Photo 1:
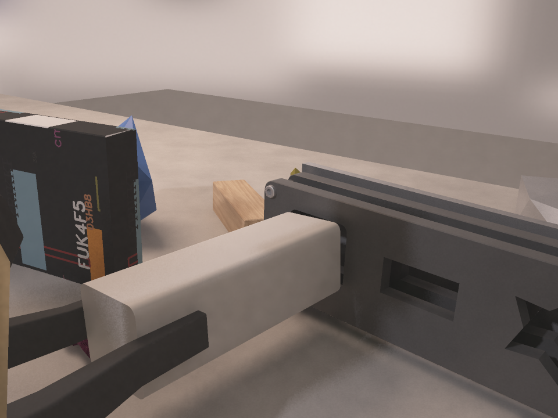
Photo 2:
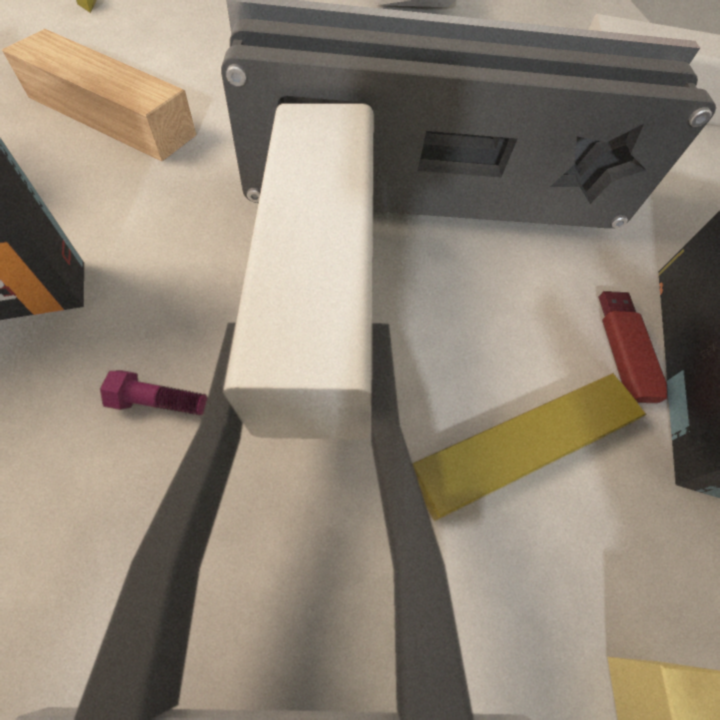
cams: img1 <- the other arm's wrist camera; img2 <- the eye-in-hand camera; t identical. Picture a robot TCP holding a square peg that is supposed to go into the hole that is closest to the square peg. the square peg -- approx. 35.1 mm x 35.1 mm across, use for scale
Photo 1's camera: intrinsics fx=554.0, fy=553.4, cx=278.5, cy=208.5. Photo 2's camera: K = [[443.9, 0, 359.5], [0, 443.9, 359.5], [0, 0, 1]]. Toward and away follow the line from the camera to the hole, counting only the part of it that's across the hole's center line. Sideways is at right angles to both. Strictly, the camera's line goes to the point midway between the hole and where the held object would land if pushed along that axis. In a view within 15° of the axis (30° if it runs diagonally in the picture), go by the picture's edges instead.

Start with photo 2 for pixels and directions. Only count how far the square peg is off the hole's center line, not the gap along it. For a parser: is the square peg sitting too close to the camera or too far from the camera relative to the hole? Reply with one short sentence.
It is too close to the camera.
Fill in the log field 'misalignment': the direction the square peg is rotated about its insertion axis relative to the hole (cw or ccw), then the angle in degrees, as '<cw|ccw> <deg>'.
ccw 5
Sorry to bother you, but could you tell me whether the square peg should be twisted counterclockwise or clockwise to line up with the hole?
Clockwise
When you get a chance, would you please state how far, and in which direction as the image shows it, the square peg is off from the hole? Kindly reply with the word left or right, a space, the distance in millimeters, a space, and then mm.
right 0.9 mm
